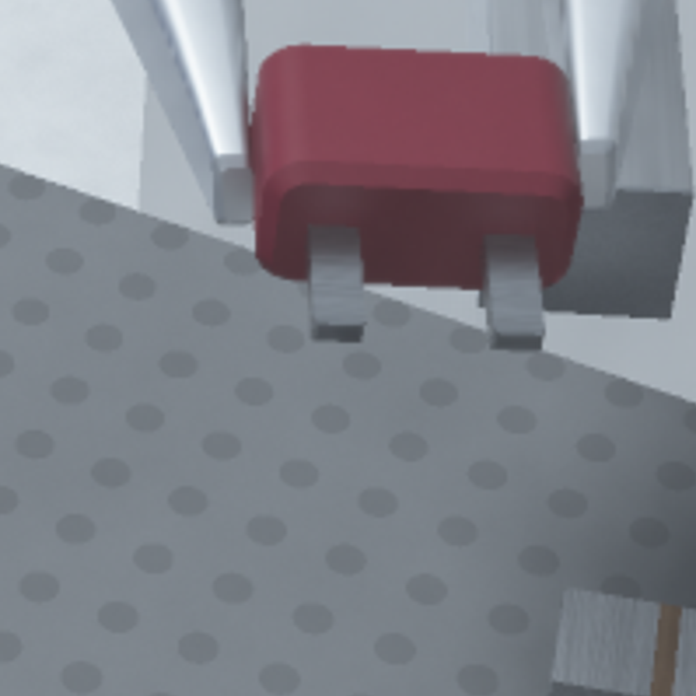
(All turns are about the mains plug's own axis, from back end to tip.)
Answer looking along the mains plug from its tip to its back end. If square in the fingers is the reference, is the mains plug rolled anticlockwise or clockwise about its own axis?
Clockwise

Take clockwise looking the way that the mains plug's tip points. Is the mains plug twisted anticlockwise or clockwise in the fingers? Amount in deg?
Anticlockwise, 7°

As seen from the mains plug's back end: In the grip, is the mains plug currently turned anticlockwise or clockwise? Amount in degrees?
Anticlockwise, 7°

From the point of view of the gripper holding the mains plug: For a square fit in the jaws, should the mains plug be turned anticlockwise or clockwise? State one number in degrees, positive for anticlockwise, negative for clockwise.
-7
